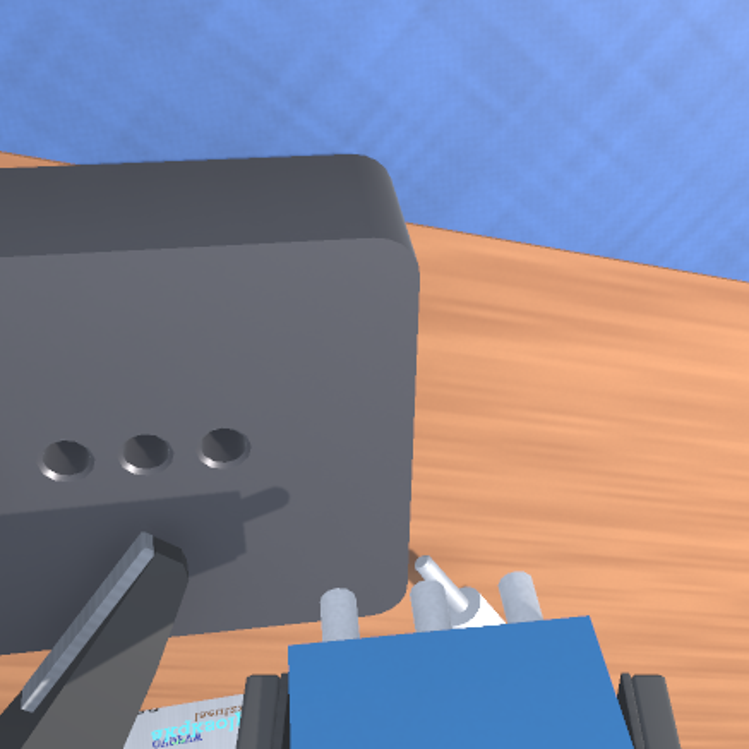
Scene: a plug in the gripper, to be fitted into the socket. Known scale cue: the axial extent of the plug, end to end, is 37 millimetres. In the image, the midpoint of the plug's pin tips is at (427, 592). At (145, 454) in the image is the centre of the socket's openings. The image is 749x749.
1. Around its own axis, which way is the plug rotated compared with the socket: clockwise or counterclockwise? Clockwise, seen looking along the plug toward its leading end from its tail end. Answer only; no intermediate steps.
Counterclockwise

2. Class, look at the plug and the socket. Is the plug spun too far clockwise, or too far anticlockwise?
anticlockwise

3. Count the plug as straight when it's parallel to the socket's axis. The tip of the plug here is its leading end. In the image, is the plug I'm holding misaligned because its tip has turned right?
Yes

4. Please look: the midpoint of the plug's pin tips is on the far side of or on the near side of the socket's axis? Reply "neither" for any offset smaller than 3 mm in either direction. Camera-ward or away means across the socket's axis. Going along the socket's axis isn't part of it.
neither

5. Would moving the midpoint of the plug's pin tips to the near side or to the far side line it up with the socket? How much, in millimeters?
1.0 mm to the far side

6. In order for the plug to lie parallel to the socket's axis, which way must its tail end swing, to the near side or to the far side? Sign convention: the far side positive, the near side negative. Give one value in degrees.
1.0

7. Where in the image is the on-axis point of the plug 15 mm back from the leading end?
(443, 684)

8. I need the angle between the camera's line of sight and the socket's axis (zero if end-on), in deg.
41.0

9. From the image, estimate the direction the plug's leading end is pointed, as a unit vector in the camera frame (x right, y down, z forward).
[-0.12, -0.55, 0.82]

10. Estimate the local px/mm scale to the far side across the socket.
4.9

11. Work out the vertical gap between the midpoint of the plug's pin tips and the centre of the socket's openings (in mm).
34.5

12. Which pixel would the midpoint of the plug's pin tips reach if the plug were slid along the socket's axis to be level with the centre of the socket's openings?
(390, 427)
